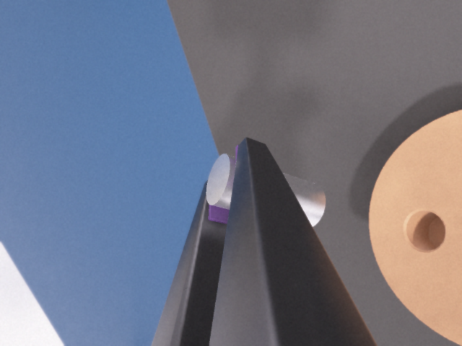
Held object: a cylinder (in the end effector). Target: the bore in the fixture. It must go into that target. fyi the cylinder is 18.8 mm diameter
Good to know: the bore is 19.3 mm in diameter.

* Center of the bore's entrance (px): (423, 230)
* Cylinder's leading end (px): (308, 205)
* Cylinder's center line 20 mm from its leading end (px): (268, 193)
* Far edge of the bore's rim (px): (405, 226)
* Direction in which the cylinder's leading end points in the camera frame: [0.88, 0.28, 0.39]
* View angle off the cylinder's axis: 51°
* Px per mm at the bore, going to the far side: 2.0

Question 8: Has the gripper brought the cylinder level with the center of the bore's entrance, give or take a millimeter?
No
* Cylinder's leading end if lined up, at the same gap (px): (309, 211)
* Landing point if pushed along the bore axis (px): (421, 224)

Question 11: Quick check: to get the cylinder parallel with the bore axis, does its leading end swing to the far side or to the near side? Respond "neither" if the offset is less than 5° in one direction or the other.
neither

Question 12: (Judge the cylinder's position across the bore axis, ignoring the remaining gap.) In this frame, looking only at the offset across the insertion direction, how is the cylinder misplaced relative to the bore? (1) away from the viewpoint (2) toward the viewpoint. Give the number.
1

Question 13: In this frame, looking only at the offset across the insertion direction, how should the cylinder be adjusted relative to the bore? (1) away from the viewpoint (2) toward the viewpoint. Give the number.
2

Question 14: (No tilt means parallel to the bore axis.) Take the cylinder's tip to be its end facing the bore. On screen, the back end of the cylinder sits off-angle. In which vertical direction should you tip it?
Down

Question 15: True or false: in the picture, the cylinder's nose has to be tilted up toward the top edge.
True
